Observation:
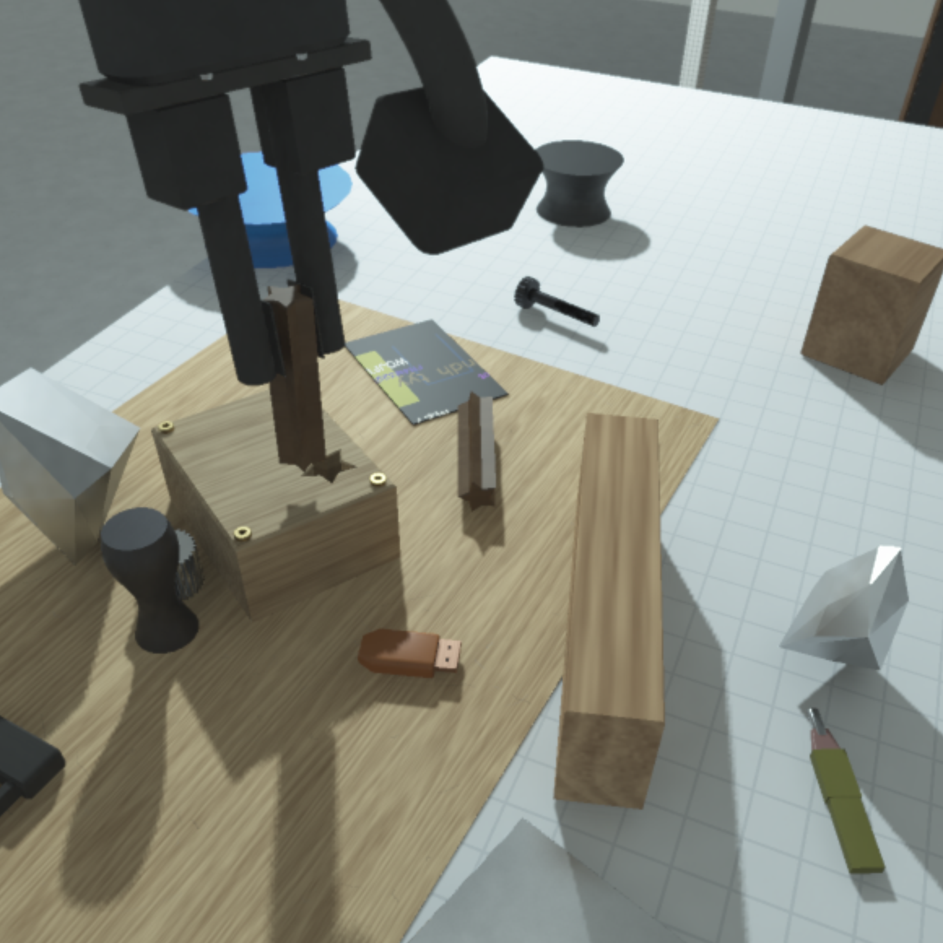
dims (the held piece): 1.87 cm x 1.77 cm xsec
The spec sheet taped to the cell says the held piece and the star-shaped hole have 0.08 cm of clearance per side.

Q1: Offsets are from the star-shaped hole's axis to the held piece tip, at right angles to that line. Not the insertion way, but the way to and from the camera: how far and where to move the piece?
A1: 7.9 mm farther from the camera
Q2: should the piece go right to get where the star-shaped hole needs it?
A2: yes
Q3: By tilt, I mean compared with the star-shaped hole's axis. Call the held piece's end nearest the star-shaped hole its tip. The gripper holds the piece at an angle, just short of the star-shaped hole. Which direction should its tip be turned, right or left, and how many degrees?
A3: Right, 2 degrees
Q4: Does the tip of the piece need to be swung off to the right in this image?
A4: Yes.
